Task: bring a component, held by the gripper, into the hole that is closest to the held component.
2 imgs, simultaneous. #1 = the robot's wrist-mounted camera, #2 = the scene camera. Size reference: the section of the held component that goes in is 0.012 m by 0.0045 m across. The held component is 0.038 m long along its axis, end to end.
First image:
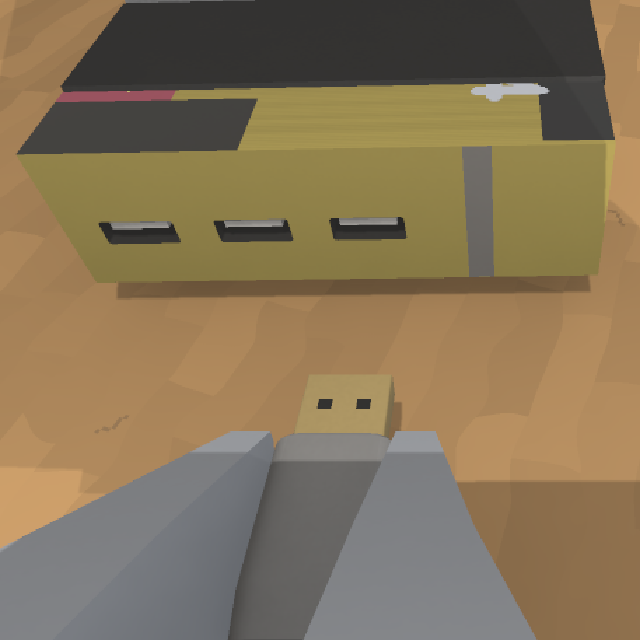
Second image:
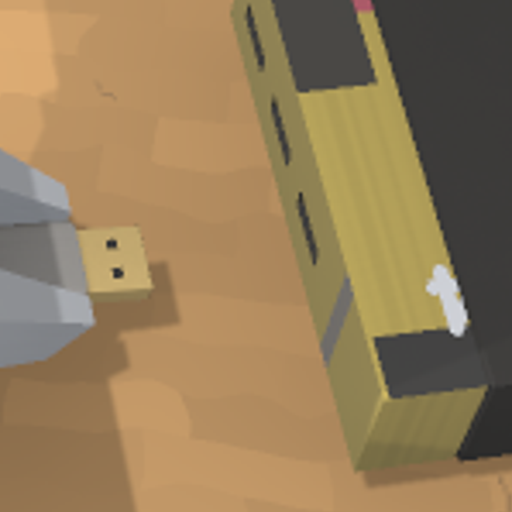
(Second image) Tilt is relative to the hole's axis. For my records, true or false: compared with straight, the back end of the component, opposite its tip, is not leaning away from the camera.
True
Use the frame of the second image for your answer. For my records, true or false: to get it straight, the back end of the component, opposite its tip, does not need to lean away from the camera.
False
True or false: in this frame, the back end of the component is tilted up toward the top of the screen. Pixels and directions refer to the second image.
True
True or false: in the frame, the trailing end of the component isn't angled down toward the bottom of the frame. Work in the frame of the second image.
True
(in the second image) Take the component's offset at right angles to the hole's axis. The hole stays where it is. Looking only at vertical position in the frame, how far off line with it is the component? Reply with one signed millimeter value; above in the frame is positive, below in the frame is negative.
-2 mm
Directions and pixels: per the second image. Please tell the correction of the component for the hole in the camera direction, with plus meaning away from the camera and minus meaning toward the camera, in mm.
-4 mm
